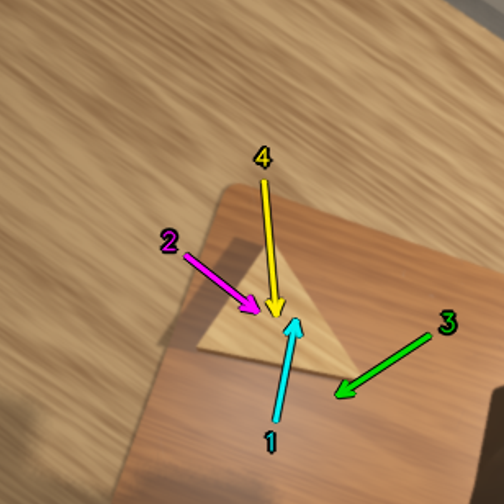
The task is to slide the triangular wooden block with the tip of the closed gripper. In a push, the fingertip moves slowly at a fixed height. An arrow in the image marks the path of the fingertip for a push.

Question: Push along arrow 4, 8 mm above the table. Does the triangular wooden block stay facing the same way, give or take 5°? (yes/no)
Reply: yes
